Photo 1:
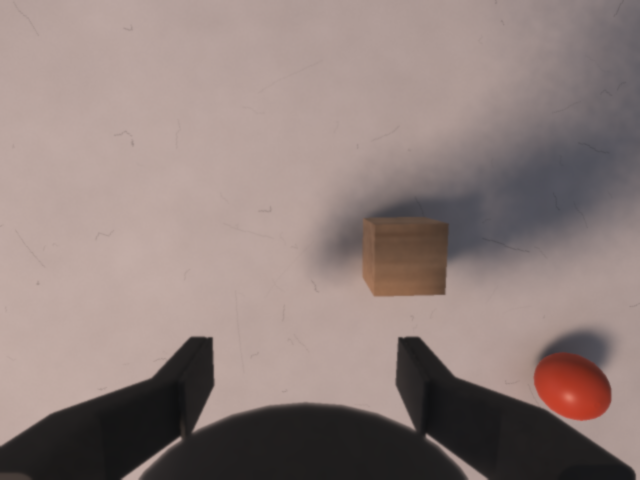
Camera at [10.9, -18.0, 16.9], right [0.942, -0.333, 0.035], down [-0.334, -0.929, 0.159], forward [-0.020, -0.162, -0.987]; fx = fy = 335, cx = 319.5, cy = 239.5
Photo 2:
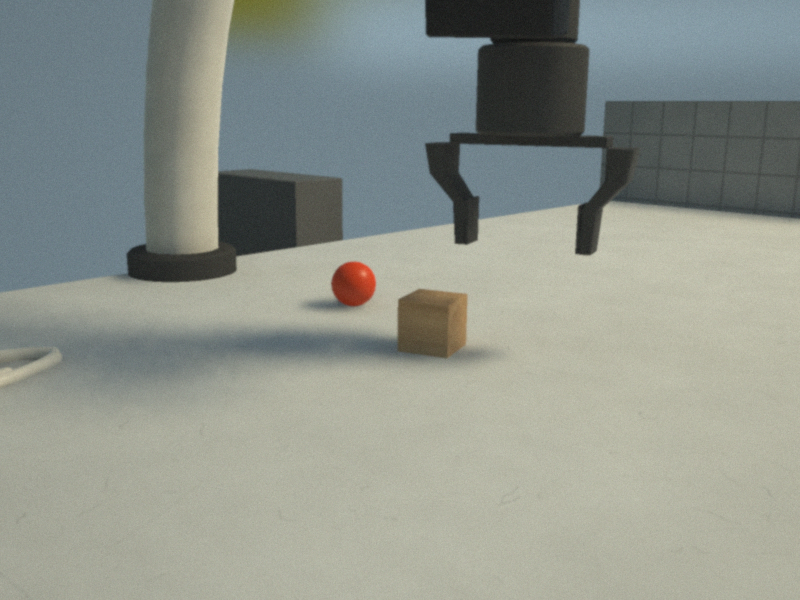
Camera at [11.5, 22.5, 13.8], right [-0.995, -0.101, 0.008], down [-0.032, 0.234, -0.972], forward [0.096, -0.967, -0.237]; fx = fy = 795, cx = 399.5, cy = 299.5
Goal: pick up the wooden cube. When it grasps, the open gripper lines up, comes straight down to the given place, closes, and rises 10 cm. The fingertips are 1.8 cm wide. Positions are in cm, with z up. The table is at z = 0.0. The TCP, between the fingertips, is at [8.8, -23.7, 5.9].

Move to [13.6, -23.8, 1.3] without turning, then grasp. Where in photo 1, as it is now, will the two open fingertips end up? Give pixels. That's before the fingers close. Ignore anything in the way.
[335, 281] and [465, 282]

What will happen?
It's held firmly, and lifts cleanly.

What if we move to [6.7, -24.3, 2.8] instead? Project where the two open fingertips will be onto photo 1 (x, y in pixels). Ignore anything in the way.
[194, 352] and [338, 352]

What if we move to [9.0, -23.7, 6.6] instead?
[213, 370] and [407, 369]

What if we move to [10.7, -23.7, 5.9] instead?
[264, 343] and [446, 343]

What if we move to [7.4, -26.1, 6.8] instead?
[195, 451] and [385, 449]

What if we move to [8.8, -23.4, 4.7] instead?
[218, 339] and [384, 339]
